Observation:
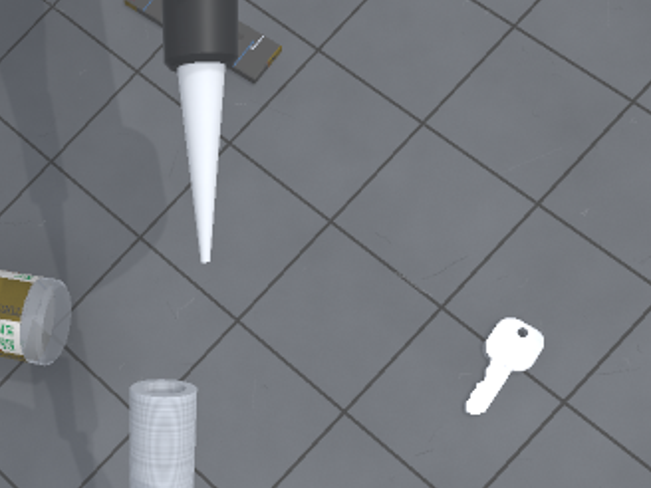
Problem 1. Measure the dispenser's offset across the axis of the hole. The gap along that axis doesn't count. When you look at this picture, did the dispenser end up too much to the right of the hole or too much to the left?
right
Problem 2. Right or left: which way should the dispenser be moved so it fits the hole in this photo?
left
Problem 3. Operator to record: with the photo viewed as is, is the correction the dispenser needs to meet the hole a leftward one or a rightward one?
Leftward
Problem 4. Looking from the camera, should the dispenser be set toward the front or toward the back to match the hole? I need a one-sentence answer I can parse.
It should be set toward the front.
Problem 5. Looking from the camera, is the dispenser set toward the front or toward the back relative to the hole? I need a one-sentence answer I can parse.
It is set toward the back.
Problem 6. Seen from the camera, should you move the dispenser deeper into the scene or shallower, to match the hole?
Shallower
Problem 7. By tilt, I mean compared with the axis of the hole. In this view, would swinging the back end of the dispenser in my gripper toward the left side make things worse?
Yes
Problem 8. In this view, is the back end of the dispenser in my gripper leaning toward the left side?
Yes
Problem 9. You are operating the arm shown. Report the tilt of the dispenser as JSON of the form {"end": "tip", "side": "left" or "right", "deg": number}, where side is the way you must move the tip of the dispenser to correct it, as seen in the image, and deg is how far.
{"end": "tip", "side": "left", "deg": 4}
